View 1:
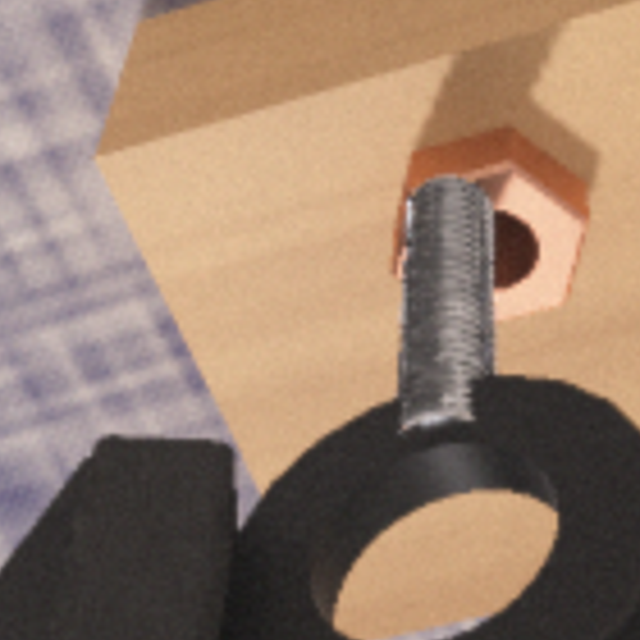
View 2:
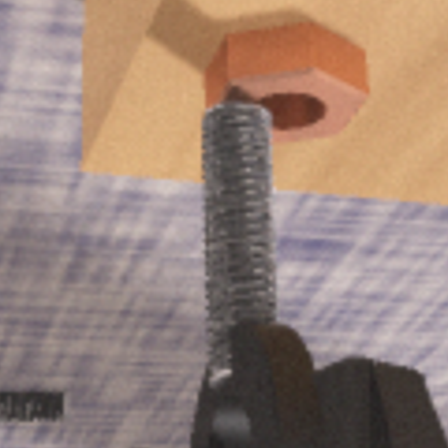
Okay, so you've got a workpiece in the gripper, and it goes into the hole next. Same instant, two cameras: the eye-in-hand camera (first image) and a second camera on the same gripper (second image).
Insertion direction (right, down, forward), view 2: [-0.04, -0.87, 0.48]
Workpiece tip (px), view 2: (235,116)
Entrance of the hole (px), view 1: (489,250)
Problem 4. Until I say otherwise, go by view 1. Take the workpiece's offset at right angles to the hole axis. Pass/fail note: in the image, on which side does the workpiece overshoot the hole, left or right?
Left
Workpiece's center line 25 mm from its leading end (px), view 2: (247,404)
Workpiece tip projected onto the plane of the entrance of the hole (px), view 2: (235,114)
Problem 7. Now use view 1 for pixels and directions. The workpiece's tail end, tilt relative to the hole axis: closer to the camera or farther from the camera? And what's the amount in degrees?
0 degrees
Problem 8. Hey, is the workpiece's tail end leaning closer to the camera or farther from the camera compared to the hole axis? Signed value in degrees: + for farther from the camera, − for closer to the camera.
0
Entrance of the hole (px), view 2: (286,111)
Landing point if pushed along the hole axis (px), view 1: (449,208)
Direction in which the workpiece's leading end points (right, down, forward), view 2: [-0.04, -0.87, 0.48]
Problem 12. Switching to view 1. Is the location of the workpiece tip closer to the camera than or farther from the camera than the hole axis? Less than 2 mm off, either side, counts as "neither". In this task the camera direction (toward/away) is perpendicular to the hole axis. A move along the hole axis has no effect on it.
Closer
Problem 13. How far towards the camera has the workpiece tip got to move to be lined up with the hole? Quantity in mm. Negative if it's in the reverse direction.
-3.4
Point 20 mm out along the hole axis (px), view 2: (299,337)
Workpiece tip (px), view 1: (449,209)
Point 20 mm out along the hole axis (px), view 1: (493,457)
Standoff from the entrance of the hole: 0.2 mm
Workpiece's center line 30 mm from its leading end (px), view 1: (444,542)
